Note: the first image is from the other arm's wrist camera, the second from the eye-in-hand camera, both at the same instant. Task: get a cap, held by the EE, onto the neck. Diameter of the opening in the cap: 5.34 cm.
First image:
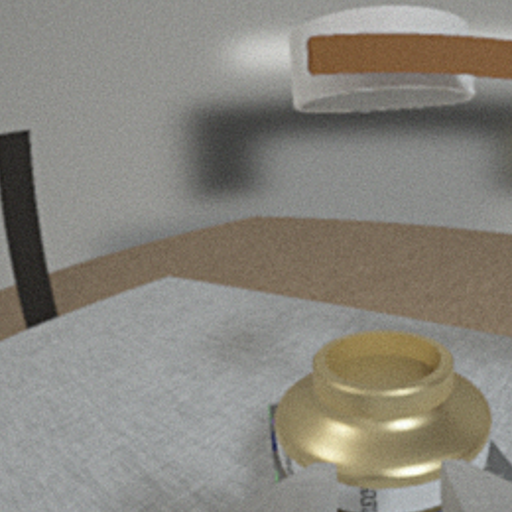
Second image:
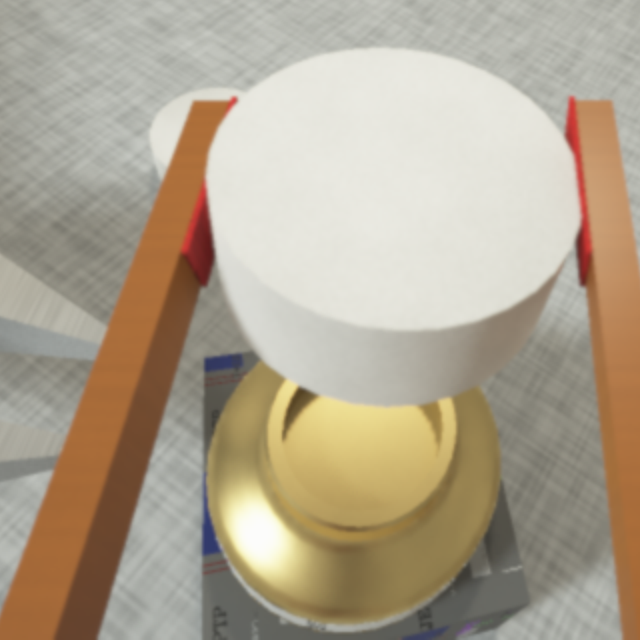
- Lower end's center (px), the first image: [384, 101]
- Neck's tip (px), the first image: [383, 356]
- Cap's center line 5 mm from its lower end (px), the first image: [383, 86]
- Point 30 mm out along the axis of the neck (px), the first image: [382, 277]
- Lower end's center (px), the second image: [390, 252]
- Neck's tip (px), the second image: [364, 424]
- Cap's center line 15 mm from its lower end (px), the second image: [398, 198]
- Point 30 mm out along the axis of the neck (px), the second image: [371, 380]
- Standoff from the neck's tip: 89.9 mm
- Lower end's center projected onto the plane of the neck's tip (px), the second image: [363, 429]
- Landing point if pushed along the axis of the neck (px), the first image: [386, 356]
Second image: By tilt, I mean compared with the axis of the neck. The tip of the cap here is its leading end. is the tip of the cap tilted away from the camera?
no
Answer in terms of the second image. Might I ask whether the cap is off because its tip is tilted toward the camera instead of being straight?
Yes
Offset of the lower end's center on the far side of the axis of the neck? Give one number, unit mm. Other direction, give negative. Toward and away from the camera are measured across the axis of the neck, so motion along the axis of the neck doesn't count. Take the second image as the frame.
-1.4
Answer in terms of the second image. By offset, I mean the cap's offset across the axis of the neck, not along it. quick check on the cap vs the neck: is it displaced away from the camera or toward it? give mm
toward the camera, 1.4 mm
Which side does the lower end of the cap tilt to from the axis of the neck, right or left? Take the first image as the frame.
Right
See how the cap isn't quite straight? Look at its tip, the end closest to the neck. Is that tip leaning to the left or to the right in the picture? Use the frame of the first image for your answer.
Right
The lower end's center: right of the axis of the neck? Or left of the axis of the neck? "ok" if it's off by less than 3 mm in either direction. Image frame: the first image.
ok
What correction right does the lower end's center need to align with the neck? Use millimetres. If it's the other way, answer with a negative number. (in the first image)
-1.4
